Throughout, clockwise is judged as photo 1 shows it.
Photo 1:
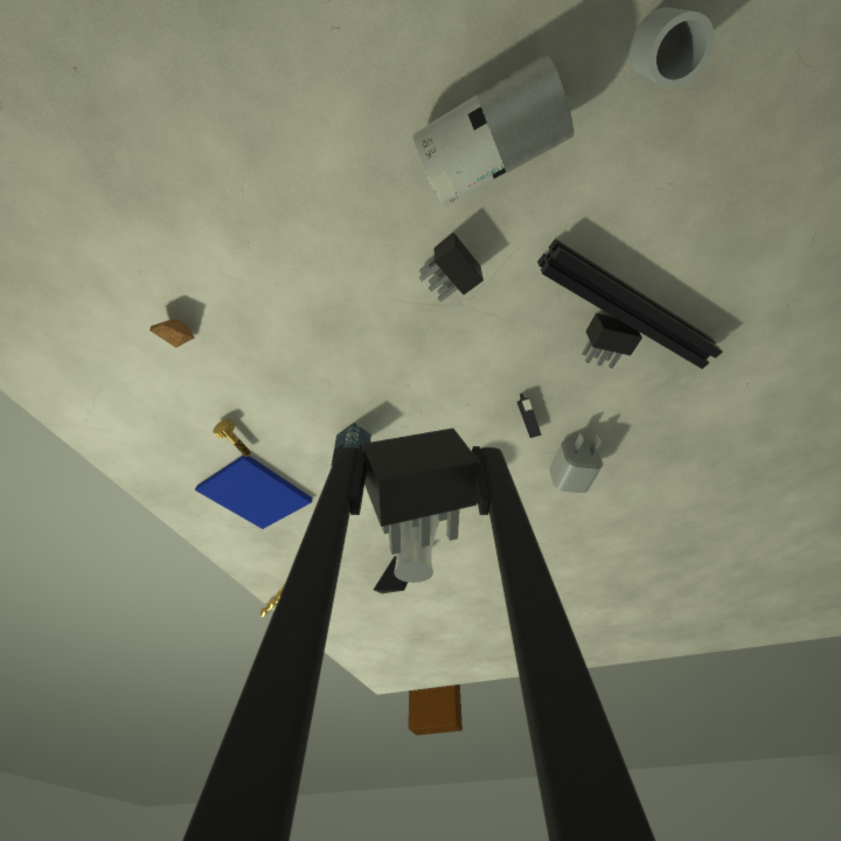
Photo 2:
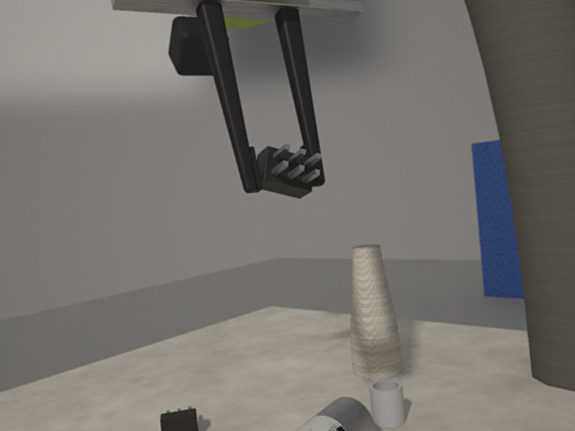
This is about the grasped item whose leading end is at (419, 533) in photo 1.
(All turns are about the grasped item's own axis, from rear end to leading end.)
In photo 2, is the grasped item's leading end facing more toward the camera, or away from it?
Toward
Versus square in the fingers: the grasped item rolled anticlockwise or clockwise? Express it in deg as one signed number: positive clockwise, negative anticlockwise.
-18.6
